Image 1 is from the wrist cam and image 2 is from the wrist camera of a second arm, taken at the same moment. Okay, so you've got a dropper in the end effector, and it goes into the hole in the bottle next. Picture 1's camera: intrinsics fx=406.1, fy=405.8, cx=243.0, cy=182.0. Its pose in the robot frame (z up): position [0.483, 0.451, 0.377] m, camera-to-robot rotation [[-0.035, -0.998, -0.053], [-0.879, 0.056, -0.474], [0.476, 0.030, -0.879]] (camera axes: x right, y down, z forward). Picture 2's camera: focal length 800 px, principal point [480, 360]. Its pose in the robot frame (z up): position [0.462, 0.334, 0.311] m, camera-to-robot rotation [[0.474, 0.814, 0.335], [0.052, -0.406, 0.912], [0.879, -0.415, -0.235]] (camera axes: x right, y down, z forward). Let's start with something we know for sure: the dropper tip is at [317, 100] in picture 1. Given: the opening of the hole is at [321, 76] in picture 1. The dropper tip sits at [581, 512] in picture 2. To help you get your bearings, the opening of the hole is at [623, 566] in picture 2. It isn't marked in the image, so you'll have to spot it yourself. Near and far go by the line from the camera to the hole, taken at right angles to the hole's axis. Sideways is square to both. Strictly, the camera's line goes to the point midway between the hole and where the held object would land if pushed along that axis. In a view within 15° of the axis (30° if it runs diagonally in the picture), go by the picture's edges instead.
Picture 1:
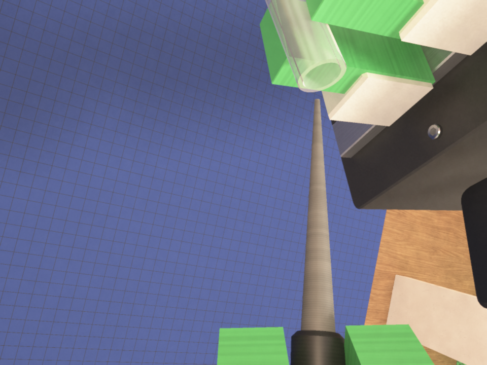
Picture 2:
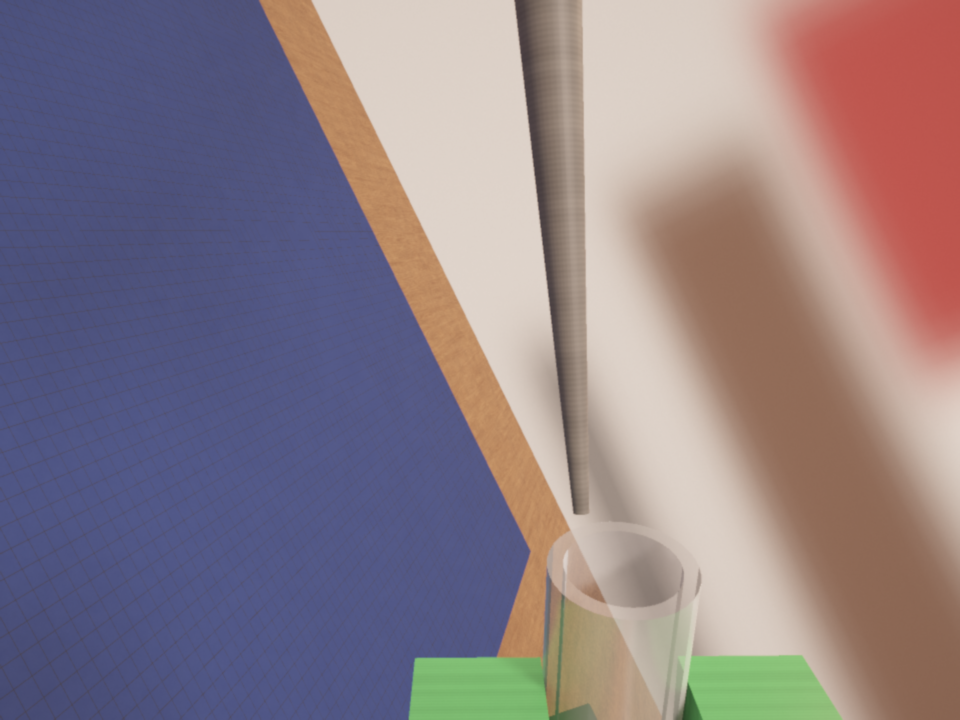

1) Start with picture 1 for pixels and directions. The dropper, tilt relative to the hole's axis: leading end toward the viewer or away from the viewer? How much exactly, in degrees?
Away, 10°

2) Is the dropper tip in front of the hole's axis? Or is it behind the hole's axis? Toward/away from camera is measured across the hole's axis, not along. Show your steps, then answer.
Picture 1: leading end at [317, 100], hole at [321, 76]
Picture 2: leading end at [581, 512], hole at [623, 566]
Let g be the gap along the axis, d the offset away from picture 1's camera, and s the offset to the right in picture 1
s ≈ -3.2 mm
In picture 1 it looks 4.7 mm out along the axis: 0.85 g + 0.53 d + 0.01 s = 4.7
In picture 2 it looks 3.7 mm out along the axis: 0.79 g - 0.51 d - 0.34 s = 3.7
Solving: g = 4.5 mm, d = 1.8 mm
Answer: Behind

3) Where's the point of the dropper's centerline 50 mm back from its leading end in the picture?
[317, 314]

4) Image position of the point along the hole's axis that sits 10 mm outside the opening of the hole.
[336, 110]

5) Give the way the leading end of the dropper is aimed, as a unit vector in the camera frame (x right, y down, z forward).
[0.07, -0.90, 0.43]

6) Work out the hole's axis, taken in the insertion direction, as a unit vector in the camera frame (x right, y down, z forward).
[-0.26, -0.89, 0.37]

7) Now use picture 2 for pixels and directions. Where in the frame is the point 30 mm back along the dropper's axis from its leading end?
[556, 127]

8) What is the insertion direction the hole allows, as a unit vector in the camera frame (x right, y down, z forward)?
[0.00, 0.91, 0.41]

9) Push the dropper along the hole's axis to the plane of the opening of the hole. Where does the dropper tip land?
[578, 558]

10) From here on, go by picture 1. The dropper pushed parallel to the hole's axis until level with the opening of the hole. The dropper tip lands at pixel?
[311, 85]

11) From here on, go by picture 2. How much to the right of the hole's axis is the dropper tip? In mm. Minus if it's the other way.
-3.6

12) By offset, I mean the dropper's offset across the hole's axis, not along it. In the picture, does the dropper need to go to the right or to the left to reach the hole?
It needs to go to the right.
